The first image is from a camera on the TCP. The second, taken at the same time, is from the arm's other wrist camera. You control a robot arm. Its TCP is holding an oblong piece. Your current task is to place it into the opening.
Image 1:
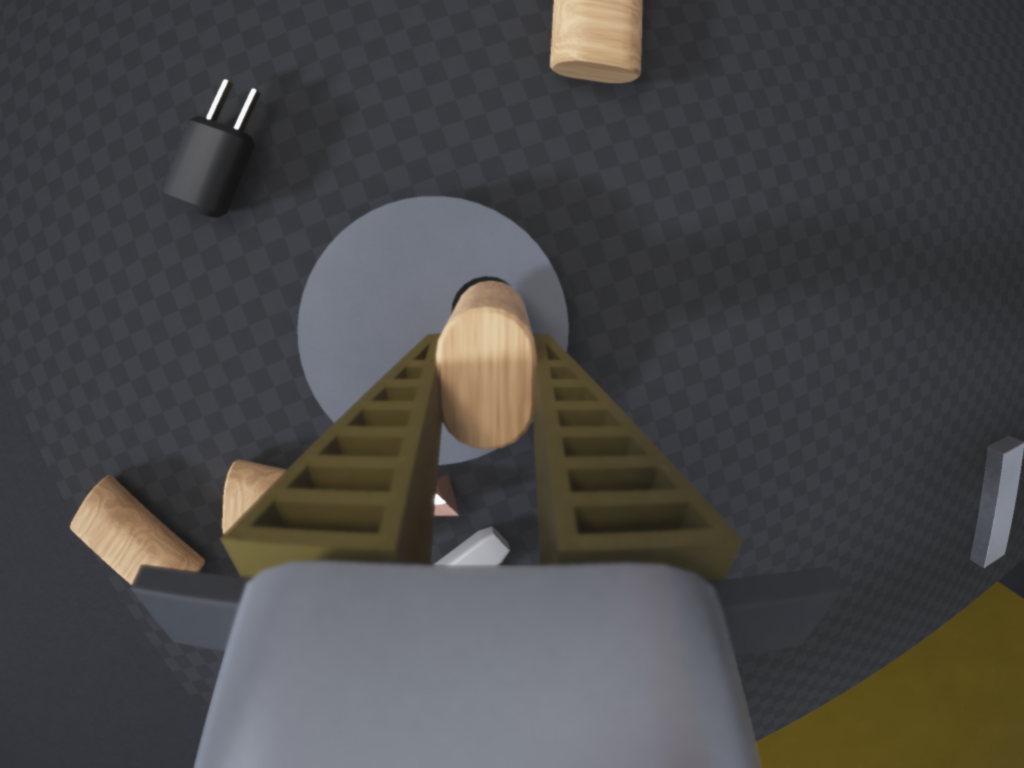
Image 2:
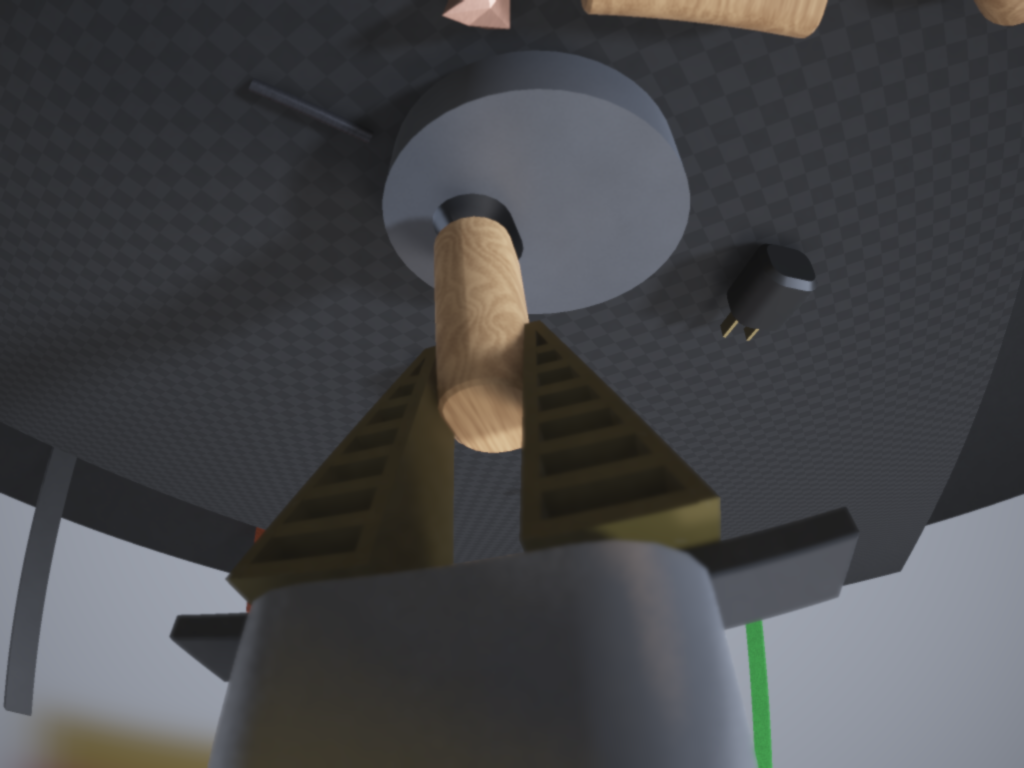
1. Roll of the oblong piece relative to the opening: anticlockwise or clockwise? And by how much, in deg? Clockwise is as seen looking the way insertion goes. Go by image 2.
clockwise, 2.9 degrees
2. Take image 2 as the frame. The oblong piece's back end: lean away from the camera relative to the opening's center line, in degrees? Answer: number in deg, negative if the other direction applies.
-5.2
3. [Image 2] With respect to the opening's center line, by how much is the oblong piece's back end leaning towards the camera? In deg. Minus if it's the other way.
5.2
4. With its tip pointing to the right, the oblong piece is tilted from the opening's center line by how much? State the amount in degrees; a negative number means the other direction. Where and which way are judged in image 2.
-5.3
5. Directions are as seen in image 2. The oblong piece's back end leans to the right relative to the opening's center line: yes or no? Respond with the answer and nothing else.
yes
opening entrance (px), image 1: [488, 328]
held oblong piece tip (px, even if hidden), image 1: [491, 332]
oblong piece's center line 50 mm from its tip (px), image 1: [487, 372]
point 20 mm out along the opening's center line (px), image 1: [494, 337]
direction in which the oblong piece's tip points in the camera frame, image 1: [-0.02, -0.28, 0.96]
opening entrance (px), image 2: [479, 236]
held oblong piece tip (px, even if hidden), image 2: [478, 258]
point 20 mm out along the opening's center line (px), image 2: [476, 283]
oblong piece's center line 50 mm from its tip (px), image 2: [491, 392]
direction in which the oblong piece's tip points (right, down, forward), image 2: [-0.10, -0.82, 0.57]
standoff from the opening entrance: 9.6 mm
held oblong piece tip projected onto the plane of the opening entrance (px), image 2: [479, 236]
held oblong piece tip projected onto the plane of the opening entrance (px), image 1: [488, 329]
